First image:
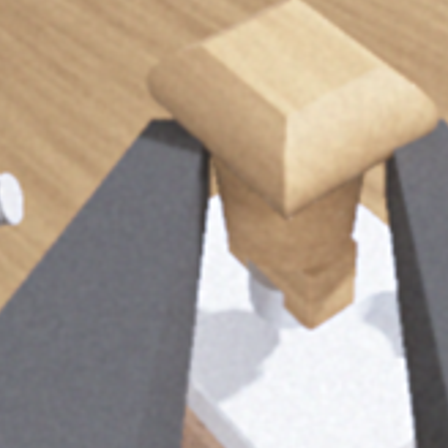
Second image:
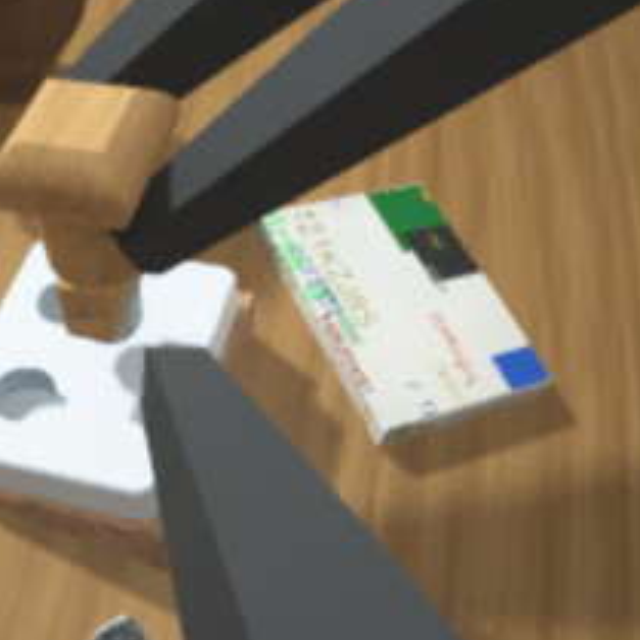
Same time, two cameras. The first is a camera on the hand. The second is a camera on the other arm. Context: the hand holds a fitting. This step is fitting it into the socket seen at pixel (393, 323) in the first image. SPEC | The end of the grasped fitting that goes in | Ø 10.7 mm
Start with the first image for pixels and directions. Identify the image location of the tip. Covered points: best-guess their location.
(289, 301)
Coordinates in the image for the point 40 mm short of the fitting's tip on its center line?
(289, 65)
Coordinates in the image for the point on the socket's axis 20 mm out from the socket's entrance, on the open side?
(403, 222)
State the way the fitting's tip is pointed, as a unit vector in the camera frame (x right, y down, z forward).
[0.00, 0.70, 0.72]
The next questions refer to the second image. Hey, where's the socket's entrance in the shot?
(68, 300)
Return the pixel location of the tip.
(110, 323)
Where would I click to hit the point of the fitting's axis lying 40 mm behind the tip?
(78, 123)
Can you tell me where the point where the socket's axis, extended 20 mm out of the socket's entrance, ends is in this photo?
(50, 214)
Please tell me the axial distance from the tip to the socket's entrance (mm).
5.7 mm
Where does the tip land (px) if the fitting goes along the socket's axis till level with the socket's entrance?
(114, 347)
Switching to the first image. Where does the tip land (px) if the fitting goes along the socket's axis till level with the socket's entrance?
(290, 327)
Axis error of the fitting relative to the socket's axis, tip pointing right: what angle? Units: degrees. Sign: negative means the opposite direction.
-0.3
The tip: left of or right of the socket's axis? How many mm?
left, 13.7 mm
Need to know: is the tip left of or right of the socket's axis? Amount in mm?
left, 13.7 mm
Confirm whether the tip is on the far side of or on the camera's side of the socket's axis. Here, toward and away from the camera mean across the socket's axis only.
camera's side
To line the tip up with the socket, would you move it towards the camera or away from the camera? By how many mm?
away, 1.7 mm
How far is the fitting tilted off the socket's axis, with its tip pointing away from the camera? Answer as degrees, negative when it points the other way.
0.8
